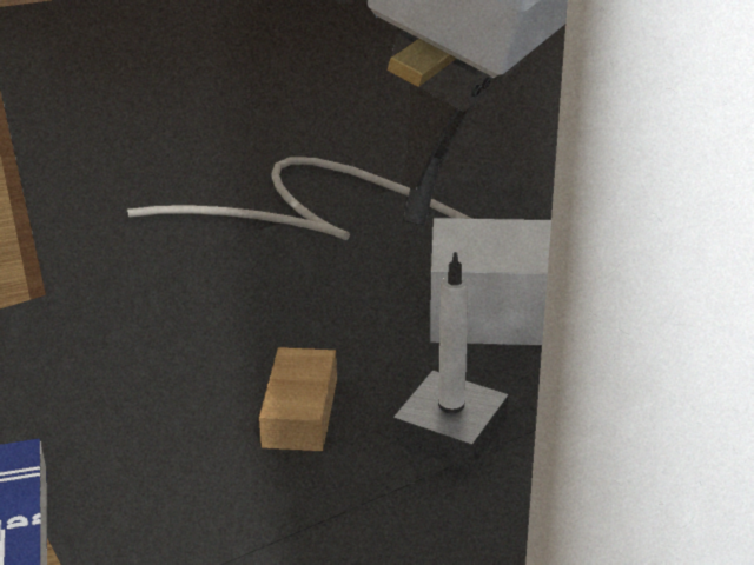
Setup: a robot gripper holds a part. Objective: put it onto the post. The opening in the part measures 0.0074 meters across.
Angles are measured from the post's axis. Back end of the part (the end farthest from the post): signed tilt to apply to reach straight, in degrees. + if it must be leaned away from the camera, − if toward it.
-27°
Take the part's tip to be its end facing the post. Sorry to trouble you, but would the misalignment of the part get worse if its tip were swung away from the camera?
No
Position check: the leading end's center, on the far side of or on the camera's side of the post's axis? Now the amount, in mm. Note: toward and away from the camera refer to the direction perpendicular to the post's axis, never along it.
9.0 mm to the far side
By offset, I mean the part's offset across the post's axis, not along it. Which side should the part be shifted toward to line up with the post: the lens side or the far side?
the lens side
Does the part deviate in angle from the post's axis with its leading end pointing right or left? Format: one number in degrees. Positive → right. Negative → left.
-13
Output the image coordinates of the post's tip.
[455, 253]
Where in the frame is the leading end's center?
[413, 222]
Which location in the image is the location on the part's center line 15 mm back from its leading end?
[421, 188]
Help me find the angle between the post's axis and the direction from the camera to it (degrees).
58
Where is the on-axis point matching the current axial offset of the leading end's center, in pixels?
[455, 233]
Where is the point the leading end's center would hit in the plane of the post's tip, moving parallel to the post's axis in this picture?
[413, 241]
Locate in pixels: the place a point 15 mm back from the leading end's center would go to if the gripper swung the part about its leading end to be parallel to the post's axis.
[413, 192]
